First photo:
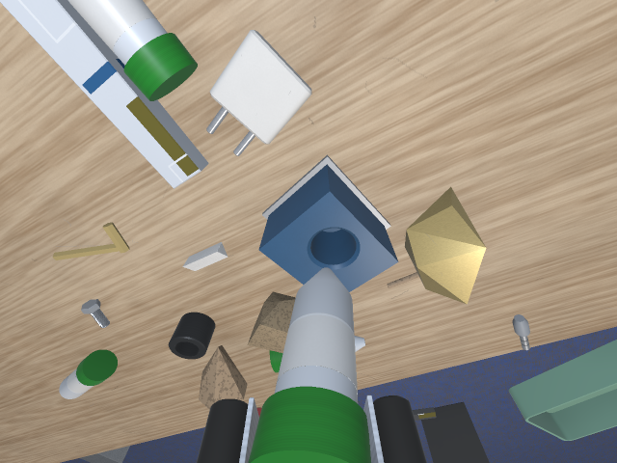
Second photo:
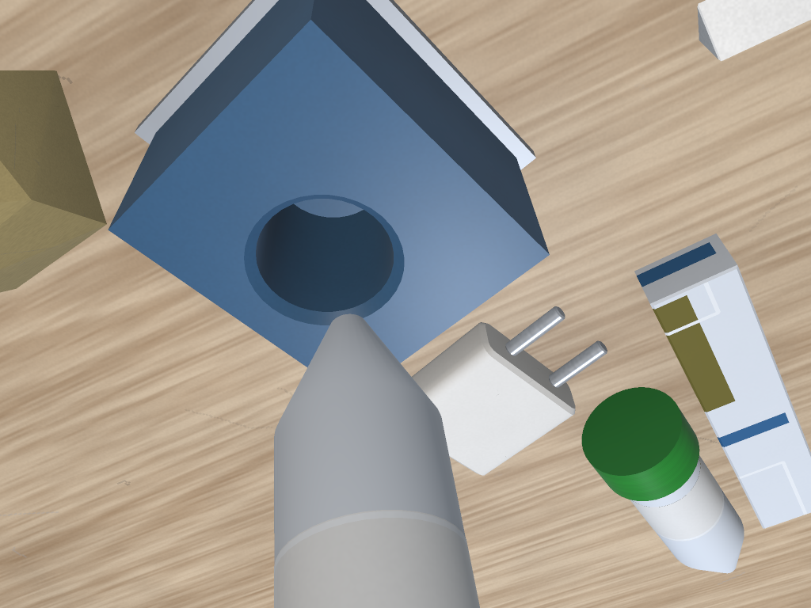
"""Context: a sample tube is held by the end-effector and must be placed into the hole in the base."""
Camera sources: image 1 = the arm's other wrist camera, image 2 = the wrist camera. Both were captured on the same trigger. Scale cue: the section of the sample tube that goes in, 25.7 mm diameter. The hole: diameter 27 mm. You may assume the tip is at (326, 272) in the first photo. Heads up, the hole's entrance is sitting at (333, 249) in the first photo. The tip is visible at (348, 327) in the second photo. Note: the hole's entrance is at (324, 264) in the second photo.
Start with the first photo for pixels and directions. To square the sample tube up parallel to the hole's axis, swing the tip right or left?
left
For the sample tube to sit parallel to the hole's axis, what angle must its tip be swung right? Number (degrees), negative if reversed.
-4
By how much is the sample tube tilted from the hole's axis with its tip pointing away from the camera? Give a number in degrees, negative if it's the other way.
7
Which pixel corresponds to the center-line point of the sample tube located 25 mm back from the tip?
(323, 305)
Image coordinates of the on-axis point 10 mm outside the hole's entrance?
(334, 260)
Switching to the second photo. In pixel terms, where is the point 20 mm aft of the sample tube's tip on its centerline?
(357, 419)
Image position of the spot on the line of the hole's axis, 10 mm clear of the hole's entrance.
(322, 295)
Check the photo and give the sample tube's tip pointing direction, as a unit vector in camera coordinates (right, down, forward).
[-0.13, -0.69, 0.71]
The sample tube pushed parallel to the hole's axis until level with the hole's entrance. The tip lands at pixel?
(349, 261)
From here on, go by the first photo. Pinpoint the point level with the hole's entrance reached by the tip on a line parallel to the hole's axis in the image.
(325, 249)
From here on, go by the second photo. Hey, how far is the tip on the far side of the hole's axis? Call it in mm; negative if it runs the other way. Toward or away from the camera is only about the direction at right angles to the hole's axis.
-1
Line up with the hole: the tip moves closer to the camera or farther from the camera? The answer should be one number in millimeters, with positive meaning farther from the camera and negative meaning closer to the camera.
1
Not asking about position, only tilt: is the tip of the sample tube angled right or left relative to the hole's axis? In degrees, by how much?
5° left
